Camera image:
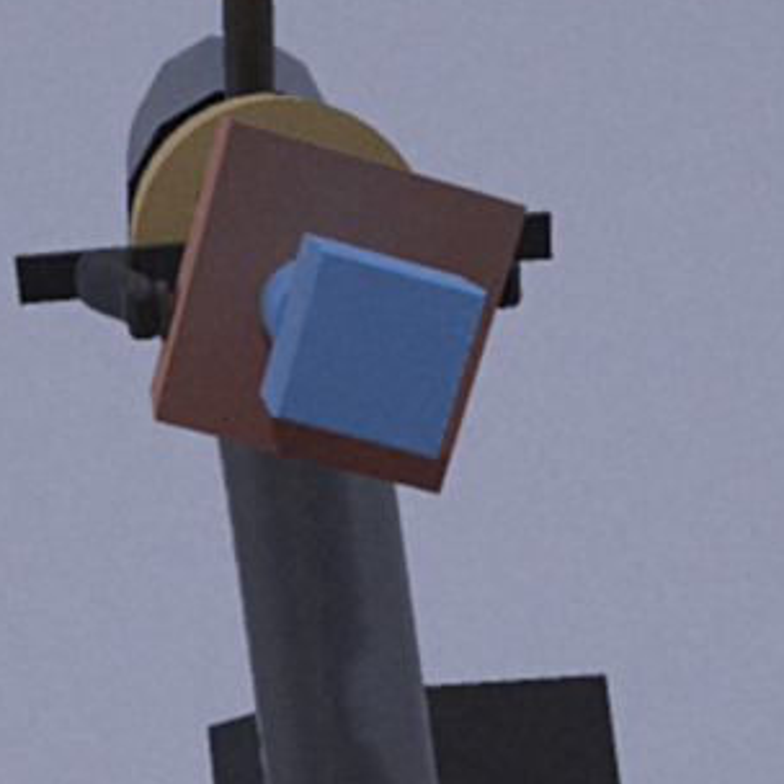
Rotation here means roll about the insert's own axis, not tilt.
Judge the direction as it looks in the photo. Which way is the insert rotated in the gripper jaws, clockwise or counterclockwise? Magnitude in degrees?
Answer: clockwise, 20 degrees
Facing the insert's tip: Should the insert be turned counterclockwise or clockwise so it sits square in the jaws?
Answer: counterclockwise
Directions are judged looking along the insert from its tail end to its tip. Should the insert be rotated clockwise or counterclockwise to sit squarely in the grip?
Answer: clockwise
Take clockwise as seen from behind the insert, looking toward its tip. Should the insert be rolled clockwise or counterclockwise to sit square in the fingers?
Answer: clockwise
